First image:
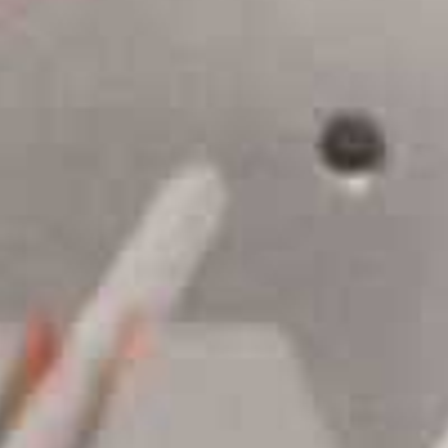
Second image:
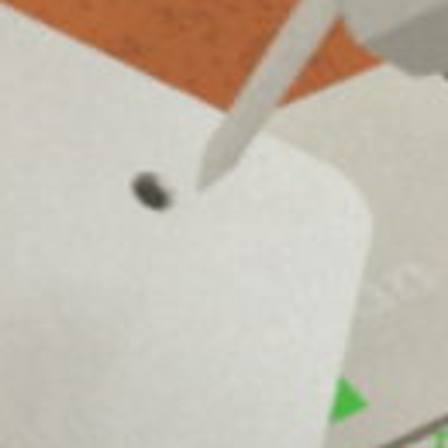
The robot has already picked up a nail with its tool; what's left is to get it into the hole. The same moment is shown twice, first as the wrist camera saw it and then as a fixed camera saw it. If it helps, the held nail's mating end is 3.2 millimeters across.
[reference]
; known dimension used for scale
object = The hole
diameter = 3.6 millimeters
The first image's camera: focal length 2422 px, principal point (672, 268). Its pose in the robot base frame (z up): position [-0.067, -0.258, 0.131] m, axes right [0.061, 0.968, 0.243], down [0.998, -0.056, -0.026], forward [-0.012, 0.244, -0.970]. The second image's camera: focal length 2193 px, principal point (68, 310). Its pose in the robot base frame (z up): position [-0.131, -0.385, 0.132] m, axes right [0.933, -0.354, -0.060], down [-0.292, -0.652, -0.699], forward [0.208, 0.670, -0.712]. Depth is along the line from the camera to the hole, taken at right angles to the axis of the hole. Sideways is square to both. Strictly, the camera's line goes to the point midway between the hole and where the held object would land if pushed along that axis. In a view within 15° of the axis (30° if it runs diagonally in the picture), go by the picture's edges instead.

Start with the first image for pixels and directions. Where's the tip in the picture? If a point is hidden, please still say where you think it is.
(212, 169)
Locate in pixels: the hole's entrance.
(348, 150)
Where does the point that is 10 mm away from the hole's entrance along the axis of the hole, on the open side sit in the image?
(324, 205)
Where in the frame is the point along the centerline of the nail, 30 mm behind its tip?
(85, 383)
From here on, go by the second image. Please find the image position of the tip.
(197, 191)
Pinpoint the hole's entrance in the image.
(153, 191)
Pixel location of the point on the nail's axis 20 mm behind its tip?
(295, 44)
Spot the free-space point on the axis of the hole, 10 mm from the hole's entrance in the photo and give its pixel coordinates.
(196, 124)
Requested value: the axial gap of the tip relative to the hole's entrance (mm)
8 mm
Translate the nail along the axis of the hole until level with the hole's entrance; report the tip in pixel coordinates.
(161, 245)
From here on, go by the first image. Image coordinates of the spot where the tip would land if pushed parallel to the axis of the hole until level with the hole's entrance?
(237, 126)
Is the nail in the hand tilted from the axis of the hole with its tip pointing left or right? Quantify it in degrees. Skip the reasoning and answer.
0.0 degrees
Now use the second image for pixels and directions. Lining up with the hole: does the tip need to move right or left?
Left
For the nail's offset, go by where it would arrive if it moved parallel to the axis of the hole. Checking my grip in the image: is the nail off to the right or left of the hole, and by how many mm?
Right, 3 mm
